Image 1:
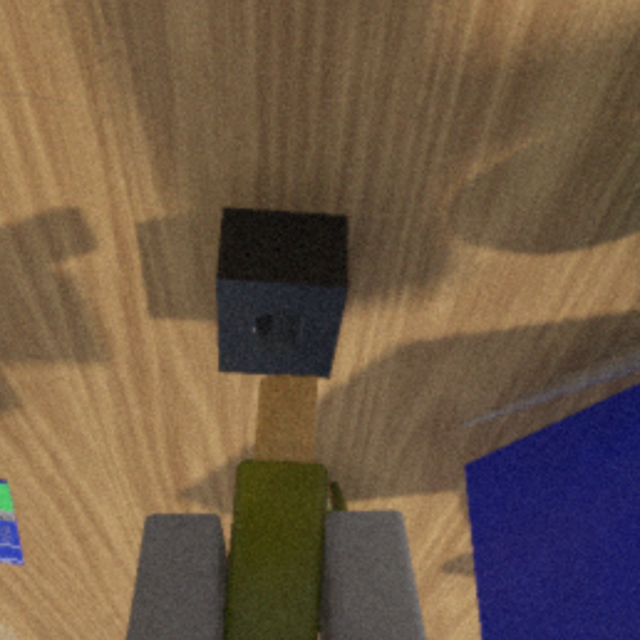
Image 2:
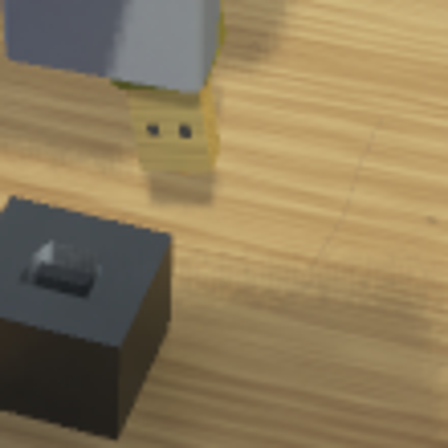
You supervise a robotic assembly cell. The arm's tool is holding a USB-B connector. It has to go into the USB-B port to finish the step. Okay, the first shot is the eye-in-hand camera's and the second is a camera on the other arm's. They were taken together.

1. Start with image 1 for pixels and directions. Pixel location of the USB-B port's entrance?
(278, 333)
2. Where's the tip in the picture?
(288, 389)
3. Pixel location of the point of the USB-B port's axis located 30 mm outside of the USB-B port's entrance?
(271, 491)
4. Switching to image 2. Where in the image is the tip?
(184, 153)
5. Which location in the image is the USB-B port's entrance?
(63, 268)
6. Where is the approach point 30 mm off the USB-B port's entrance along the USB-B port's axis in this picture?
(63, 68)
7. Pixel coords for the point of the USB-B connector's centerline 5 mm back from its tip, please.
(178, 116)
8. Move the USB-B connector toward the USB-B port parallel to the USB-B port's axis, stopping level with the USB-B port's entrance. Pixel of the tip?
(177, 304)
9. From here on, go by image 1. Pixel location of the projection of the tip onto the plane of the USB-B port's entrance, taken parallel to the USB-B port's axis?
(292, 261)
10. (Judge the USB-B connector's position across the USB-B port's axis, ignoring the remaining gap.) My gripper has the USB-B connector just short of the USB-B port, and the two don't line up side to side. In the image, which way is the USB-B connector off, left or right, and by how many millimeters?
Right, 1.9 mm
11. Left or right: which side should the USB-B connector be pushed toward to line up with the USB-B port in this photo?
left
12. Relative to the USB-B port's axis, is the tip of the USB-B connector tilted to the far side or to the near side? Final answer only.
Near side
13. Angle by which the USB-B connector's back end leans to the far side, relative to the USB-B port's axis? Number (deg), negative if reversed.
10.5
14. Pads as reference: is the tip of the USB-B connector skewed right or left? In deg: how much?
Right, 4.7°
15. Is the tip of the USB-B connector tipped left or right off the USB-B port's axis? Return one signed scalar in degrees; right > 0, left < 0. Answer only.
1.9
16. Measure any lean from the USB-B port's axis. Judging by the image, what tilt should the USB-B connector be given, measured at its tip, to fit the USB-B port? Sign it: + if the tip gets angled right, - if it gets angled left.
-1.9°
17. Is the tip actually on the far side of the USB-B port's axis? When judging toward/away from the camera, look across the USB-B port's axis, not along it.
No
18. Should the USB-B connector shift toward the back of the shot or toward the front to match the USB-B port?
Toward the back
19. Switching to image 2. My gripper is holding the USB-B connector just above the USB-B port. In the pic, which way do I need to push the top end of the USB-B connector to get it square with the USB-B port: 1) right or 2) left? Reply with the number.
1
